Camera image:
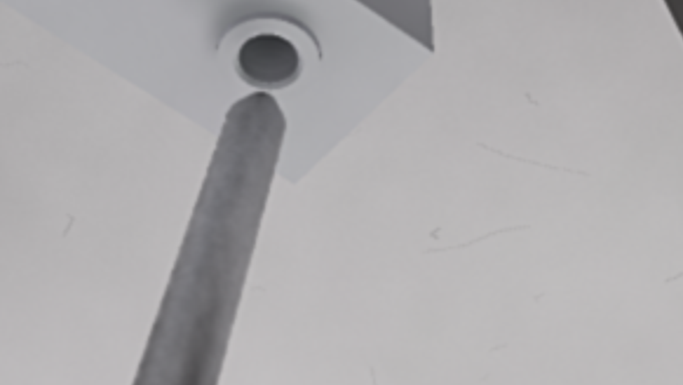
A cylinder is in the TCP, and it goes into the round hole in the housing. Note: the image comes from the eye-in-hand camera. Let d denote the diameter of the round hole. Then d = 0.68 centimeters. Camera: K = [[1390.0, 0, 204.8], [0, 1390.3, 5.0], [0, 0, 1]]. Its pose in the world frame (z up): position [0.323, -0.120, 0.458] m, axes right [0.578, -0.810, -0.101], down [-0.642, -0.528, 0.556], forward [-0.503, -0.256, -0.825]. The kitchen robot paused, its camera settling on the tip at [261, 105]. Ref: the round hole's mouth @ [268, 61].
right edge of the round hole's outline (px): [298, 64]
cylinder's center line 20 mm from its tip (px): [230, 206]
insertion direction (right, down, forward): [0.10, -0.56, 0.83]
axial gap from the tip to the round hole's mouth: 5 mm
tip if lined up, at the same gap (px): [265, 89]
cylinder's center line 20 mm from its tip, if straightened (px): [247, 232]
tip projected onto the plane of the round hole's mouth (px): [264, 77]
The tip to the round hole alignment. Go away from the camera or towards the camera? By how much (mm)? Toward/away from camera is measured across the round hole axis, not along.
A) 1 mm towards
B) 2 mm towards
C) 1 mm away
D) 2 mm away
B
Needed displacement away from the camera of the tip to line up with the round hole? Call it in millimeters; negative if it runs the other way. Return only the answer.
-2
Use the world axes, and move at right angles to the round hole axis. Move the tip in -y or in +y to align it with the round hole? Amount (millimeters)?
1 mm +y
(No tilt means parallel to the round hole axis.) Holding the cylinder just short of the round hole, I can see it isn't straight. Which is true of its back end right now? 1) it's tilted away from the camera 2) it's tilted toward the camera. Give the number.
2
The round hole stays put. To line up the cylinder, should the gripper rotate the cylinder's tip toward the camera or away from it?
Rotate the tip 8° toward the camera.
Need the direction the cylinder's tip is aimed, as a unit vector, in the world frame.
[-0.07, -0.16, -0.99]
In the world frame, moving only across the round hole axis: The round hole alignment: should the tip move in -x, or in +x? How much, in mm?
2 mm +x
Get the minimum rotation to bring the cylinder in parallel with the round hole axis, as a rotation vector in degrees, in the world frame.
[9, -4, 0]
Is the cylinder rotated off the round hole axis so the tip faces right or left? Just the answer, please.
right
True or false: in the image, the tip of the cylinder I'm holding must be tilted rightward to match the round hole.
False
